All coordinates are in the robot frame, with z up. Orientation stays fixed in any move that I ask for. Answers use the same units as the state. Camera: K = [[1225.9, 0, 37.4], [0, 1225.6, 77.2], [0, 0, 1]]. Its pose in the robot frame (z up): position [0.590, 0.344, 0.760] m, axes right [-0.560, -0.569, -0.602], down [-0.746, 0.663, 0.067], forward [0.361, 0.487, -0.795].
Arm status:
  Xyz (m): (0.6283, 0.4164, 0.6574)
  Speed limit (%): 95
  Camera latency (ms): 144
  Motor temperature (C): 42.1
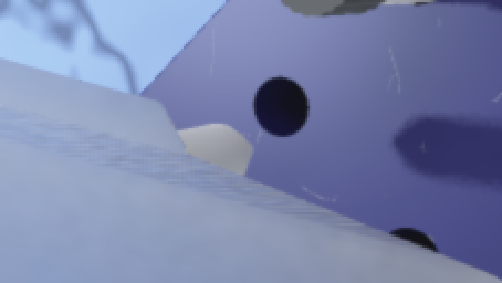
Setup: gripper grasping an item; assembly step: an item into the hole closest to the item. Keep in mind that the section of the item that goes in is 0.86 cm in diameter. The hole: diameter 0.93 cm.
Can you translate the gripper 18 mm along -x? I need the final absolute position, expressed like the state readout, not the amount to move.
(0.6103, 0.4164, 0.6574)
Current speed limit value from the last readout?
95%
